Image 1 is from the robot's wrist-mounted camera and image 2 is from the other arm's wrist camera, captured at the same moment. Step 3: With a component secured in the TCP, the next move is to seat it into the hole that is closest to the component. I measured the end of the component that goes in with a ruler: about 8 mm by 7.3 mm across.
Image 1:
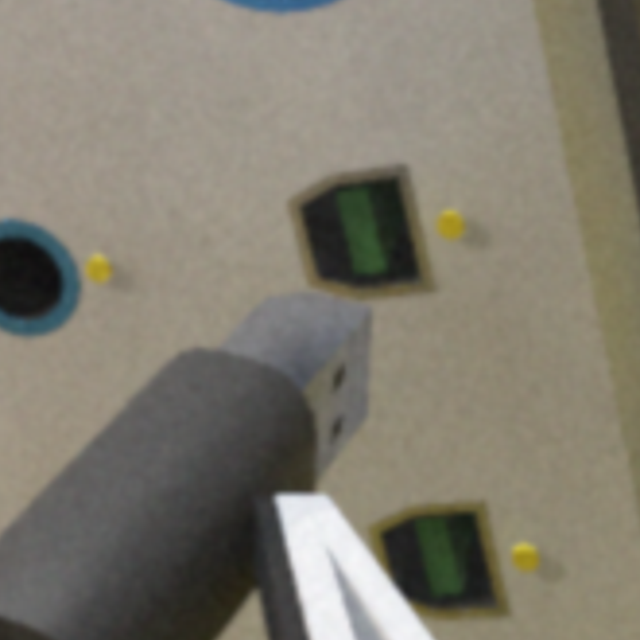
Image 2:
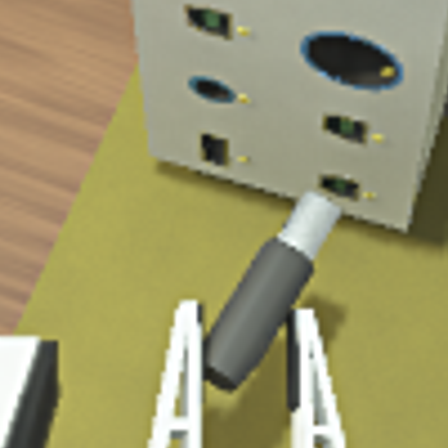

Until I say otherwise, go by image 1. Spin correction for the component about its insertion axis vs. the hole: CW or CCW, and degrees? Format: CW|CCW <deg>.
CCW 15.6
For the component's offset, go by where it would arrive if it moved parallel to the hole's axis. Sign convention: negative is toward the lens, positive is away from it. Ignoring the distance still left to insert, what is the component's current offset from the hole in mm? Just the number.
1
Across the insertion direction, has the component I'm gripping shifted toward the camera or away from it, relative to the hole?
It has shifted away from the camera.
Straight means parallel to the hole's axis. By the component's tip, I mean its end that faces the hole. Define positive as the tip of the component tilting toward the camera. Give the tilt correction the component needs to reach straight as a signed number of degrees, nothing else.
-6.2
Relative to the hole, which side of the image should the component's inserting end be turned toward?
Left
